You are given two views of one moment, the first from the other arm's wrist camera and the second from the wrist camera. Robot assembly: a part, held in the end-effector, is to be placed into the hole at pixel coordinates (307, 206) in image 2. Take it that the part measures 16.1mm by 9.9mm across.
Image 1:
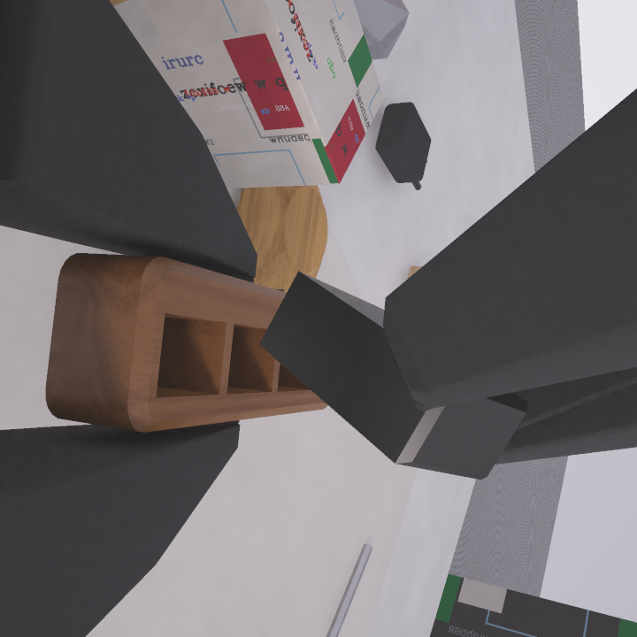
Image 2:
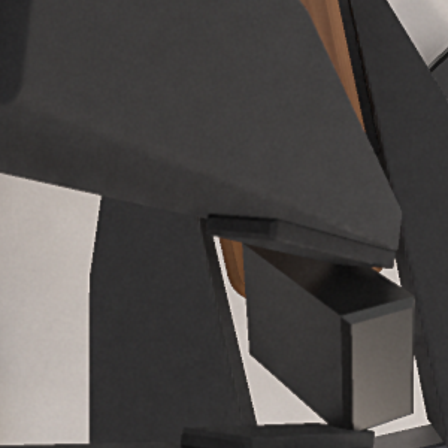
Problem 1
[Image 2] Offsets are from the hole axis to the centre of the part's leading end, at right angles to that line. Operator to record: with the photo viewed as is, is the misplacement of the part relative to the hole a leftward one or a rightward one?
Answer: Leftward

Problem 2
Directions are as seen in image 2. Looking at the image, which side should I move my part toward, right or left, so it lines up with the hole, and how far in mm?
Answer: Right, 4.3 mm

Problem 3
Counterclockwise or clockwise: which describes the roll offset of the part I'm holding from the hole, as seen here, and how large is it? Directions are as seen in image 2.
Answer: Clockwise, 4.4°.

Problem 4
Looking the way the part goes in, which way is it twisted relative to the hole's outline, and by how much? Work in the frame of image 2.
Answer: Clockwise, 4.4°

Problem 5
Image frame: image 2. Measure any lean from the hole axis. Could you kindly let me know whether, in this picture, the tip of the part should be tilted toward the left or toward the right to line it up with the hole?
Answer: The tip should be tilted toward the right.

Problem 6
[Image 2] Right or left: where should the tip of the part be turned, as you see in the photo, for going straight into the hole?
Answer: right

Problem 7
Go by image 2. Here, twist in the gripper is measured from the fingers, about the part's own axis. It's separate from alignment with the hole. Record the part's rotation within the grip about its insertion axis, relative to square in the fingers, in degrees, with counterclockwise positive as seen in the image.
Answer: +21.3°

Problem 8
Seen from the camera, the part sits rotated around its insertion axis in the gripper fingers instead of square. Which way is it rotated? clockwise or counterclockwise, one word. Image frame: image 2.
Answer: counterclockwise

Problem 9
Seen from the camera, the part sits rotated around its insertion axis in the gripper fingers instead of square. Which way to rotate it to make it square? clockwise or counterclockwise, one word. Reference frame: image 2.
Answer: clockwise

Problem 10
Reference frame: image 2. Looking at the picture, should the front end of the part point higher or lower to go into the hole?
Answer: lower

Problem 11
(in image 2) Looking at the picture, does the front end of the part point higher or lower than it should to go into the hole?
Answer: higher

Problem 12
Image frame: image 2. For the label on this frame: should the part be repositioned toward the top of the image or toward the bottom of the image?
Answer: Top

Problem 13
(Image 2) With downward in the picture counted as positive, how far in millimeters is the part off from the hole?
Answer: +11.4 mm
